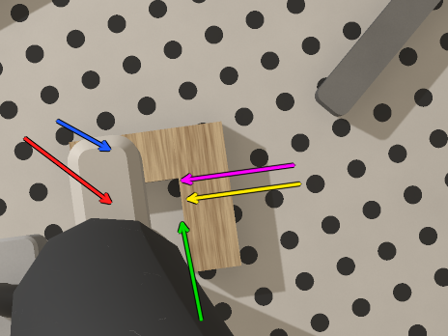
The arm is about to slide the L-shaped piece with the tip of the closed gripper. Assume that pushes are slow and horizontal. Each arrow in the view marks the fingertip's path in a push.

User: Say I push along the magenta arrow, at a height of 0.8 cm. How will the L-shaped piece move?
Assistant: It slides along with almost no turn.
